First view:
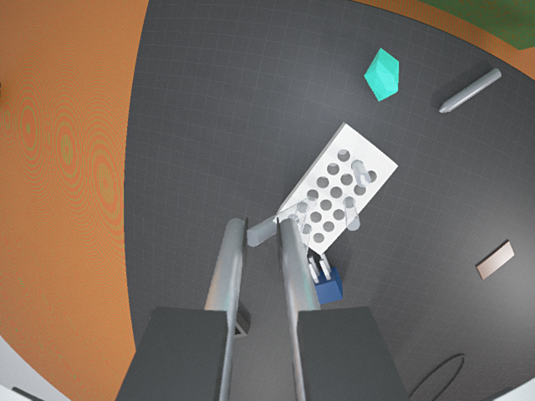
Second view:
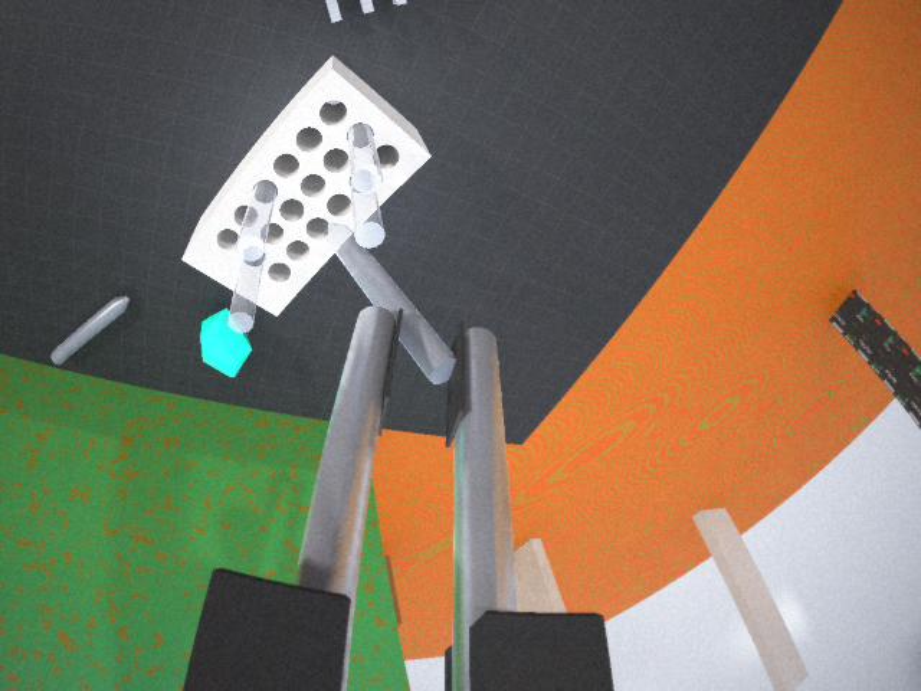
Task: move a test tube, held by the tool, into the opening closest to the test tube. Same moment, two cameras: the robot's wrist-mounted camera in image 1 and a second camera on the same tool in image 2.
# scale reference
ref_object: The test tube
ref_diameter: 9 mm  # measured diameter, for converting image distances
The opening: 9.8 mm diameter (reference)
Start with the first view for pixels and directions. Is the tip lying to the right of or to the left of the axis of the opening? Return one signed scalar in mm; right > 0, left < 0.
2.8
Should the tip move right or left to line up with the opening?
Left
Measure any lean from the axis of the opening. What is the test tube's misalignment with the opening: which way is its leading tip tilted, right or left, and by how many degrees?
Right, 21 degrees
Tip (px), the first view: [315, 199]
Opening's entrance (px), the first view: [312, 195]
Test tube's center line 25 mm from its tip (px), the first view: [299, 209]
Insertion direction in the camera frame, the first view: [0.24, -0.32, 0.92]
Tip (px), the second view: [331, 225]
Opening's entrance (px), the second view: [339, 205]
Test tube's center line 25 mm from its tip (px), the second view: [359, 262]
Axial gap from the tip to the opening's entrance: 14.5 mm
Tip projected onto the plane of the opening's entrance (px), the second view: [330, 207]
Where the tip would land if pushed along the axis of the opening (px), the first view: [316, 193]
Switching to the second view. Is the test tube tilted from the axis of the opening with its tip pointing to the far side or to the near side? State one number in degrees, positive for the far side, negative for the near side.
-4
